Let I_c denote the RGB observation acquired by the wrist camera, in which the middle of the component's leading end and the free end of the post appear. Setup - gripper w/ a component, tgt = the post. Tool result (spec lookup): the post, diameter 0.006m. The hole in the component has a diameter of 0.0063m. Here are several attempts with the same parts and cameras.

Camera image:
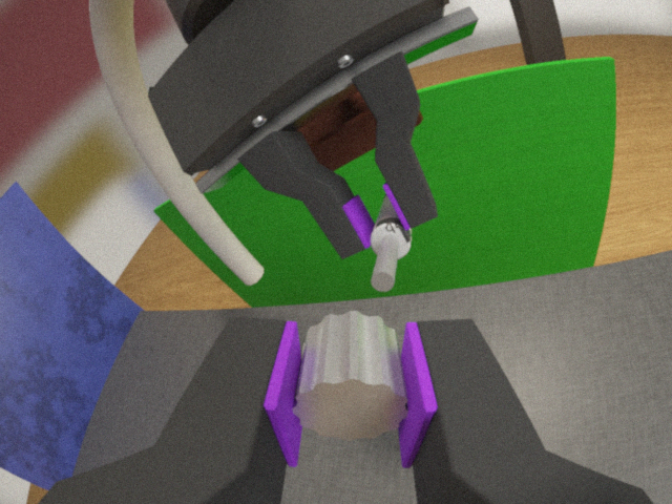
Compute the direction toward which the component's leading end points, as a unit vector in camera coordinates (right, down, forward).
[0.02, -0.44, 0.90]

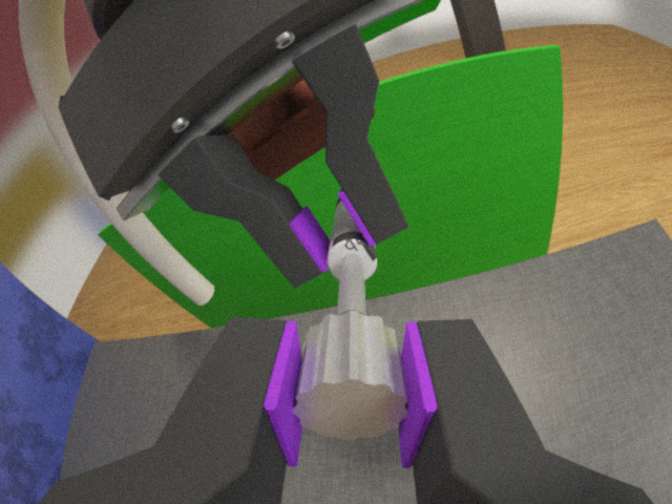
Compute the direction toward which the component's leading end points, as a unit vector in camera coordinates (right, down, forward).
[0.02, -0.44, 0.90]
